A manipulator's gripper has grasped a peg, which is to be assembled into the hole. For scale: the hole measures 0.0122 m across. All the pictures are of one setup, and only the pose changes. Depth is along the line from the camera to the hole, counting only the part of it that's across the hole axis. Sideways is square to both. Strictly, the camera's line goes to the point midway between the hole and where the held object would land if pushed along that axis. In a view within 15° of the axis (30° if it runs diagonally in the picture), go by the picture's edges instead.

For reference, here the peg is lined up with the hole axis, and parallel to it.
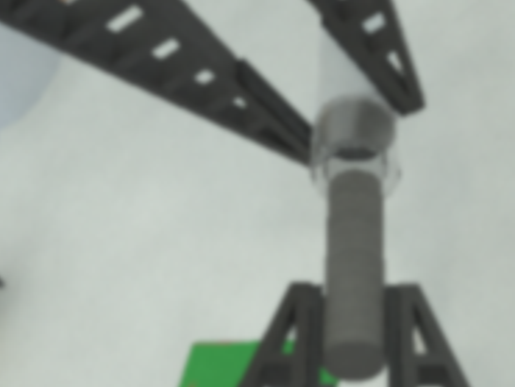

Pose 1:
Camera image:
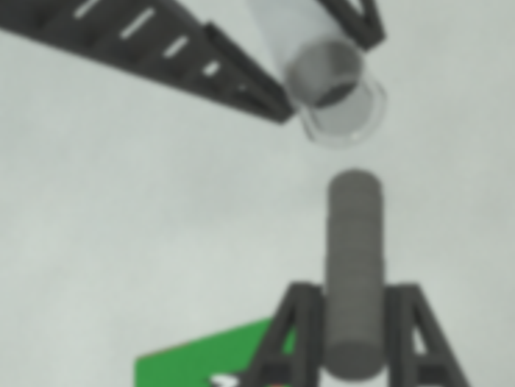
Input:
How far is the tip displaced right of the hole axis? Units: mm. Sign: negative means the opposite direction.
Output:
-5.2
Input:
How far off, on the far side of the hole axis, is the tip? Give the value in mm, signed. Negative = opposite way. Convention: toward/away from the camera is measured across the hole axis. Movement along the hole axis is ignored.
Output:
5.2
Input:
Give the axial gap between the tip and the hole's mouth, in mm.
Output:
15.1 mm

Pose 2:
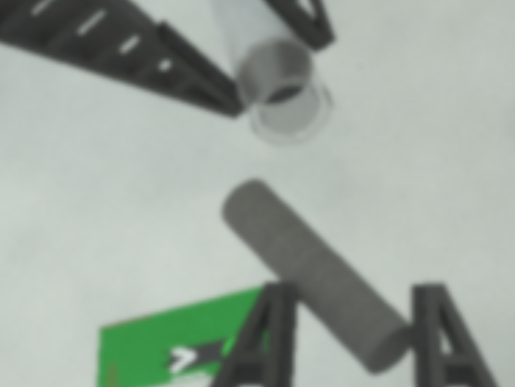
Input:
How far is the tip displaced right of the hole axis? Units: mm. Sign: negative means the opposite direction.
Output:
-14.4
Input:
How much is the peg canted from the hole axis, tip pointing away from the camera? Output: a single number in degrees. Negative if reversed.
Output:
-8
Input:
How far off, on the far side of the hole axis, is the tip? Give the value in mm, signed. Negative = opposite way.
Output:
-4.9
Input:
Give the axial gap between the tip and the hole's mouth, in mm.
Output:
24.9 mm
